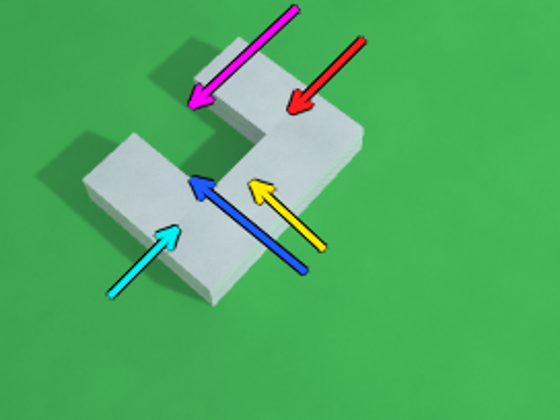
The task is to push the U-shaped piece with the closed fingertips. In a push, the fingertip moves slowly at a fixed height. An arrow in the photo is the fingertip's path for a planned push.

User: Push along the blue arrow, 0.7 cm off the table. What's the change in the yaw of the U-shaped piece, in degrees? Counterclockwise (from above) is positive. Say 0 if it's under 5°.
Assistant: -33
